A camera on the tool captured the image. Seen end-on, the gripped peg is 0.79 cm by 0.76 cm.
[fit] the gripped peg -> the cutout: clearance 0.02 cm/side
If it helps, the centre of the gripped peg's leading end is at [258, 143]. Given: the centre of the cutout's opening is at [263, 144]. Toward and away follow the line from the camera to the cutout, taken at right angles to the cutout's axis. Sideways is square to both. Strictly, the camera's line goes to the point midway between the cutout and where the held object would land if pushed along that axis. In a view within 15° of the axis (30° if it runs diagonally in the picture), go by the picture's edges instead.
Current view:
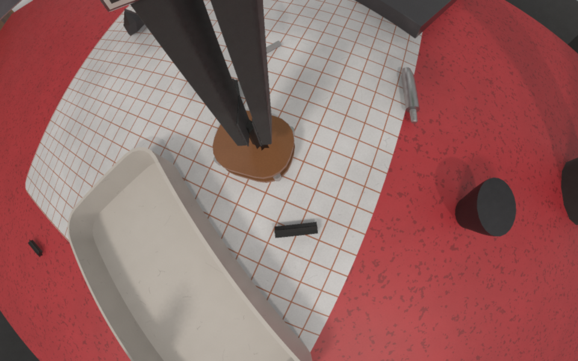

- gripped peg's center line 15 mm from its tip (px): [255, 134]
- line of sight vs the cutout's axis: 23 degrees
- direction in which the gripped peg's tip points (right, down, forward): [0.03, 0.22, 0.98]
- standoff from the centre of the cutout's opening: 0.0 cm
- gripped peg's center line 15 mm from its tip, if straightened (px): [254, 134]
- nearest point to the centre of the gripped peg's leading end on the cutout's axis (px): [263, 144]
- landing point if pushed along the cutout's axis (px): [258, 143]
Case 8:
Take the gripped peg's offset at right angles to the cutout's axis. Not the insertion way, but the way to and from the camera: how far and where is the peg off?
2 mm too far from the camera
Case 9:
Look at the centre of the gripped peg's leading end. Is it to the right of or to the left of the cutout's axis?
left
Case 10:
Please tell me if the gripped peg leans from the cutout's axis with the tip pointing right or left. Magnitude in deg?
1 degree left
